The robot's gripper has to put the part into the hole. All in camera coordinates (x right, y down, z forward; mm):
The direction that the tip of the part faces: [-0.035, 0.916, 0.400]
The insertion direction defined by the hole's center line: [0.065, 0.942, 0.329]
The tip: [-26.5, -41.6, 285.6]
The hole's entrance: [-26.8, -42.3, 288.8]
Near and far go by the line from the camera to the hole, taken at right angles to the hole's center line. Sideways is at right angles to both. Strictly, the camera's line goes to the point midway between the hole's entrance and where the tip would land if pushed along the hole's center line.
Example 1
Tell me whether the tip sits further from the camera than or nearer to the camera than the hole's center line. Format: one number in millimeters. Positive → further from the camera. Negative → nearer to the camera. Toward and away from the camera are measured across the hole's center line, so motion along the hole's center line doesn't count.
-3.2
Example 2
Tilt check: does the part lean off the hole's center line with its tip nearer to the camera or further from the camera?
Further
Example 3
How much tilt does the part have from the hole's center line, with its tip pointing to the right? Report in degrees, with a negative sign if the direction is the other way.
-5.2
